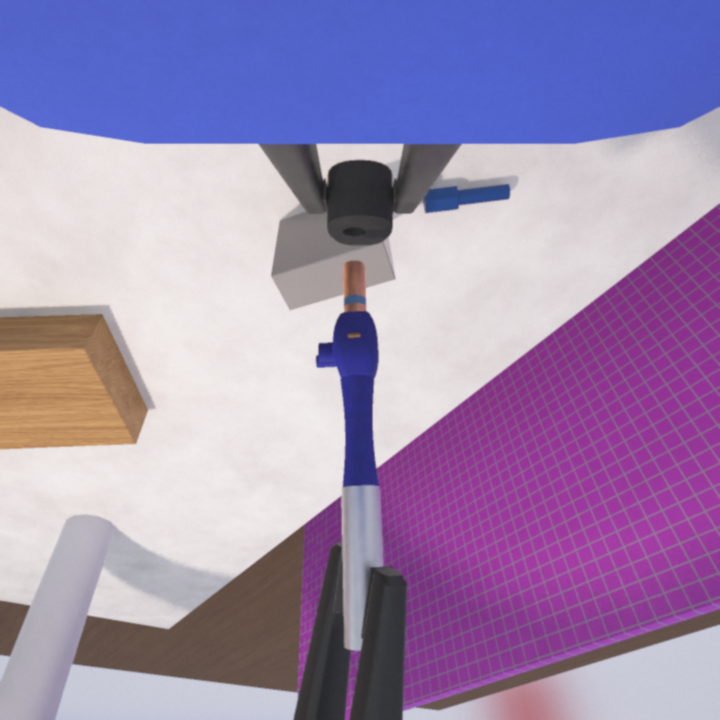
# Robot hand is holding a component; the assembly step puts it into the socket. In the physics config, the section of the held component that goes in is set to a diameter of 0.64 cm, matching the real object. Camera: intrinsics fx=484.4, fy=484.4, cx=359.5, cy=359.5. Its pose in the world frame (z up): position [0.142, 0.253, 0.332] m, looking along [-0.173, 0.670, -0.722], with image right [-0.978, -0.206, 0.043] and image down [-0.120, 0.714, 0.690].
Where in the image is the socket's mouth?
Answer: (354, 231)
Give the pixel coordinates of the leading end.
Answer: (353, 265)
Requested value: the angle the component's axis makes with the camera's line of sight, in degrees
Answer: 60
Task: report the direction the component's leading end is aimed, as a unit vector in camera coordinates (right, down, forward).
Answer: [-0.03, -0.95, 0.32]
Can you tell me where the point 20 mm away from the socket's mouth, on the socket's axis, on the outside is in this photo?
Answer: (353, 299)
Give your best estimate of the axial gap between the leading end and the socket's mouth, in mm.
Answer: 10.1
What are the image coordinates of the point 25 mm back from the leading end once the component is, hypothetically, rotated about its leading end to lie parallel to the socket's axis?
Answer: (353, 352)
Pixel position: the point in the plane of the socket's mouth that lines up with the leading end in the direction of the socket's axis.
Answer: (353, 231)
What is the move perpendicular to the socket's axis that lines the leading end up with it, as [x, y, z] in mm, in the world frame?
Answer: [0.0, 0.0, 0.0]
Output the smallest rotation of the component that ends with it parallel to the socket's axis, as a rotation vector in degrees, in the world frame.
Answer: [-11, -1, -1]
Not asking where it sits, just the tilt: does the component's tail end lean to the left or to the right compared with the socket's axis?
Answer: right
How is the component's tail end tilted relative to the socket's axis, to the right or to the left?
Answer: right
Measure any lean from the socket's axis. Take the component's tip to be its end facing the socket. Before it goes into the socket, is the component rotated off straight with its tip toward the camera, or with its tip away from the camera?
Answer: It's rotated with its tip away from the camera.
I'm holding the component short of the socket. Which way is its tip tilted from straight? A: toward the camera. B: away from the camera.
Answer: B
